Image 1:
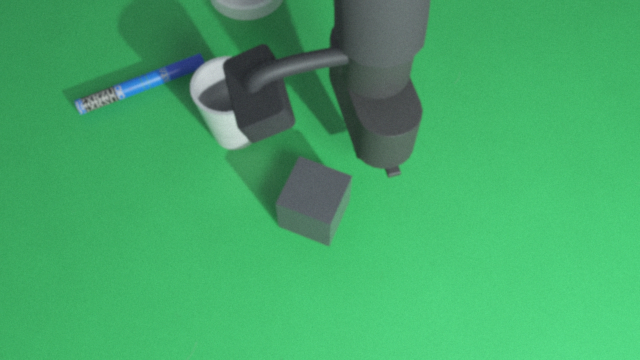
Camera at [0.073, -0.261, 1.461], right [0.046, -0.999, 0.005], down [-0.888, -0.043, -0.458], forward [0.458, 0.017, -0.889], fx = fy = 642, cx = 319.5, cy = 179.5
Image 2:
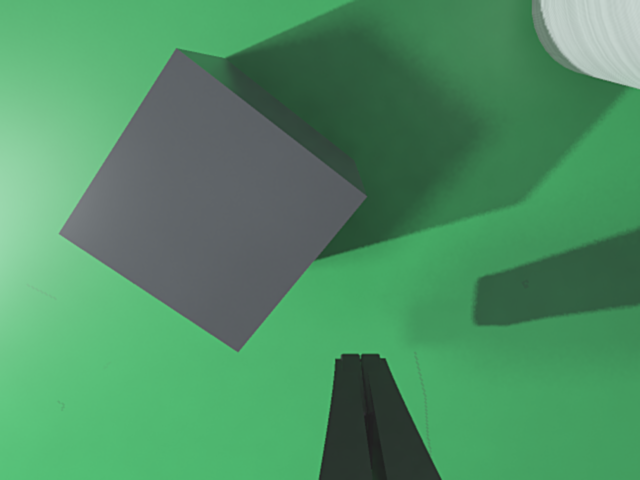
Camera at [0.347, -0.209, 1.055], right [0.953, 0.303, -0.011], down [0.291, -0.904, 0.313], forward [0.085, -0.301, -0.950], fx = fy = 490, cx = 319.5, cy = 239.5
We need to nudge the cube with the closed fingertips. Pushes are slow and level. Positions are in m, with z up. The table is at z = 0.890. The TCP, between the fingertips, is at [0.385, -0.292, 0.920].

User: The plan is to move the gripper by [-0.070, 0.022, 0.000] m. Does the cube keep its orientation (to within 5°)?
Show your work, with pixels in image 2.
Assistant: The push goes from [359, 378] to [159, 252].
In image 2, it goes mostly left.
The center of mass is at [230, 191].
The push's line passes below the center of mass.
Pushing left, below the center of mass, turns it clockwise.
Answer: No.
